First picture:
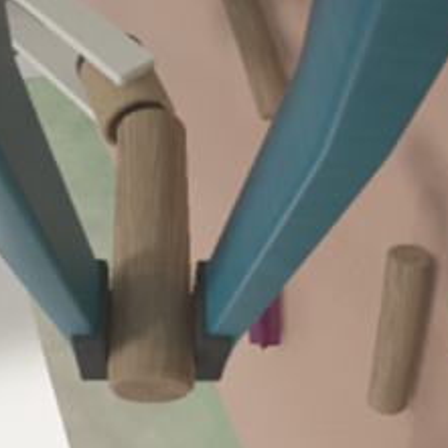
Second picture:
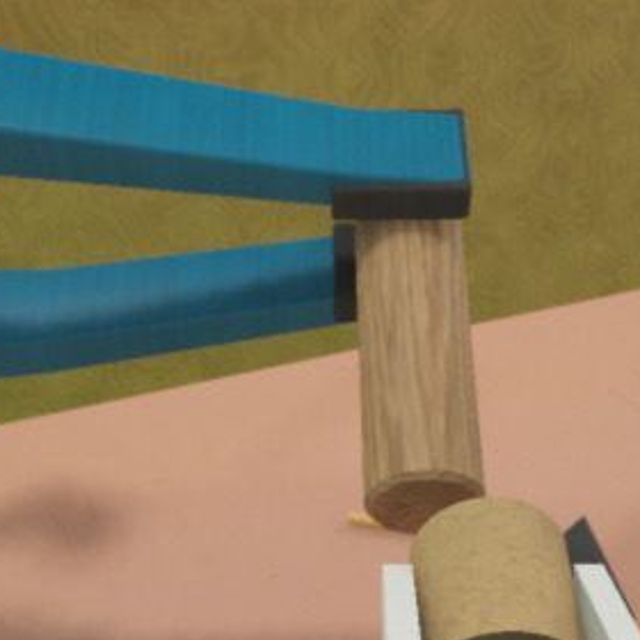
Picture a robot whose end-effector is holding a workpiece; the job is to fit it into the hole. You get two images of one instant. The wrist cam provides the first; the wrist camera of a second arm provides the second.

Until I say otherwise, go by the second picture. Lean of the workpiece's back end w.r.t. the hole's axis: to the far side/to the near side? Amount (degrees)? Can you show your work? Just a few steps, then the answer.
Tip at (425, 508)
50 mm back along its center line: (410, 271)
If it were straight, that would be at (414, 340)
The difference has a component of 76.6 px to the near side
At about 4.67 px/mm, that's 76.6 / 4.67 = 16.4 mm
Its back end leans asin(16.4 / 50) = 19° that way, so its tip points to the far side
Answer: 19 deg to the near side
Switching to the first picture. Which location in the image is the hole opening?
(139, 124)
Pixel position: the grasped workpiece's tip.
(151, 130)
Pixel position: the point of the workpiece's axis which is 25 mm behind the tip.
(151, 198)
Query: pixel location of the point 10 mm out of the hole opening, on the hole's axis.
(149, 147)
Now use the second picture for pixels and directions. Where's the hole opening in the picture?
(486, 554)
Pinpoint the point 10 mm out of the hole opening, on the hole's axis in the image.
(481, 511)
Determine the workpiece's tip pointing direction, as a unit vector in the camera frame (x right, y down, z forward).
[0.03, 0.88, -0.48]
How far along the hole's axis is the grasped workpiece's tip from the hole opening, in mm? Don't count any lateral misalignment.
11.0 mm
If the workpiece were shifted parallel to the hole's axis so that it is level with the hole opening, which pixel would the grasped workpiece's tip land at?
(428, 555)
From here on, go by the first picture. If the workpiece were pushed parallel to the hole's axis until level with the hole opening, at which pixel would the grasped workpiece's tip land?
(139, 104)
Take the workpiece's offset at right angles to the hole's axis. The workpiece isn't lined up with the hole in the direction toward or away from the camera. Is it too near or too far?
Too near
